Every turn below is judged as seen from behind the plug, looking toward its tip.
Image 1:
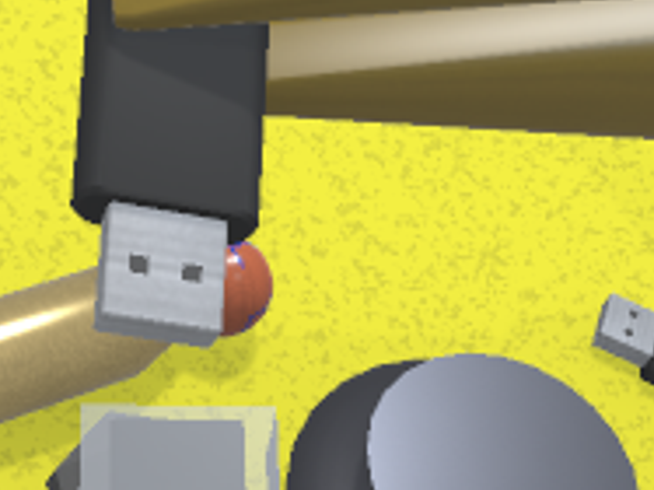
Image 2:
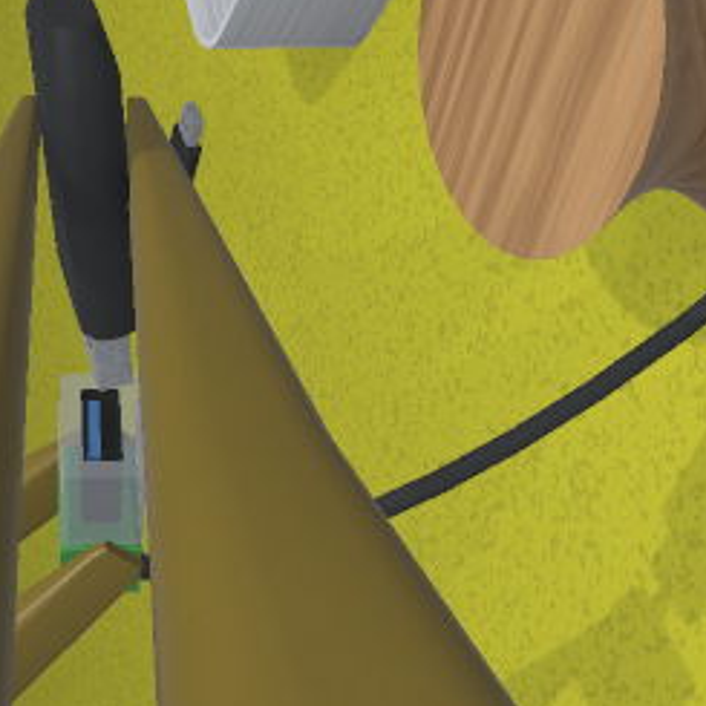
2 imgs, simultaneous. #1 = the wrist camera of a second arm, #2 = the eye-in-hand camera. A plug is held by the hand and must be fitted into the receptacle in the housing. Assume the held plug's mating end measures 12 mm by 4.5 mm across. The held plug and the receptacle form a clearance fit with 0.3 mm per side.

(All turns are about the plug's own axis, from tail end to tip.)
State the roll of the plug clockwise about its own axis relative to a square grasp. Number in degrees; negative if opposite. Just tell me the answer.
-13

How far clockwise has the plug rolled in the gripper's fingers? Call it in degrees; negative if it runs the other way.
-13
